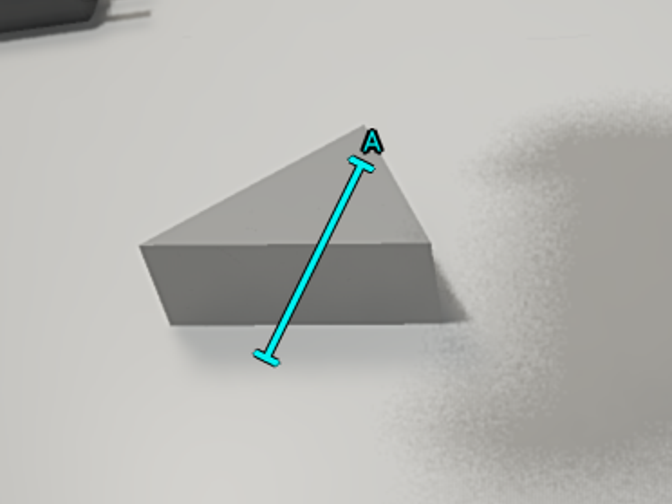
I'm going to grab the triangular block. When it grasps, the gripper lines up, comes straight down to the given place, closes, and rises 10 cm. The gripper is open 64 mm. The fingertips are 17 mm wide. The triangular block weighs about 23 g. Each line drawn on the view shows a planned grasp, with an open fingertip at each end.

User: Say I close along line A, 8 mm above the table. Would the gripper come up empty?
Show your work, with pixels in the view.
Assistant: Open fingertips: (266, 358) and (361, 164)
Way in: clear.
The fingers overlap it by 13 mm from their tips.
Width at the pads: 44 mm
Once gripped, the pads press on it head-on.
Weight: about 23 g
Center of mass: (324, 239), 6 mm horizontally from the middle of where it's gripped
The pads can hold that.
Answer: No.
